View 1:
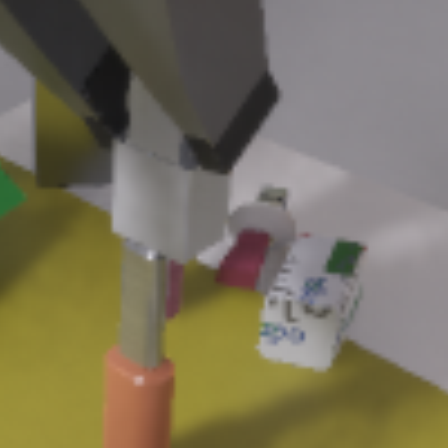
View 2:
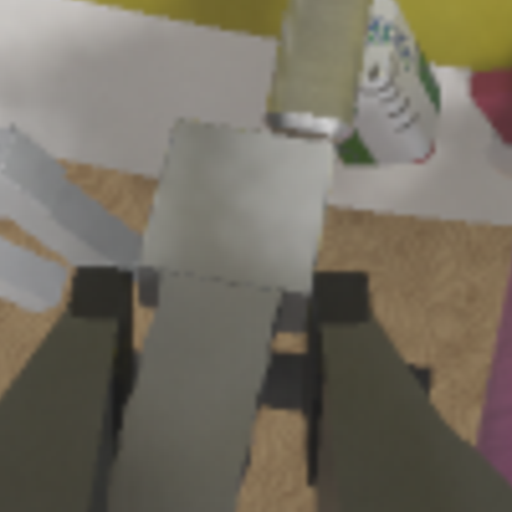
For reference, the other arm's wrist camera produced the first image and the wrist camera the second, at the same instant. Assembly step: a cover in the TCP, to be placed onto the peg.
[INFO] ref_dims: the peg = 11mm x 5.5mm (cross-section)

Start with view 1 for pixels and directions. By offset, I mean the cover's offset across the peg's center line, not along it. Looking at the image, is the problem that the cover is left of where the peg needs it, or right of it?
It's right of it.
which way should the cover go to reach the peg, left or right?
left
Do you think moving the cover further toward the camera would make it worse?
Yes
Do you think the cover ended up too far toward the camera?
Yes
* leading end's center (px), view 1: (168, 234)
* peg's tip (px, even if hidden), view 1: (146, 241)
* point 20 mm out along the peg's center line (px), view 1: (150, 150)
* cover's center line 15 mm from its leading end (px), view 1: (172, 165)
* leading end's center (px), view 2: (254, 156)
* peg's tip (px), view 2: (305, 136)
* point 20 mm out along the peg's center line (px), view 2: (276, 280)
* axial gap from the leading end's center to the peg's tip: 4 mm
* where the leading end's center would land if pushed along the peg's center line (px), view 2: (259, 129)
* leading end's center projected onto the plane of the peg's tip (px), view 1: (167, 251)
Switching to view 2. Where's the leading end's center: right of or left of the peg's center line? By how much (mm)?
6 mm left
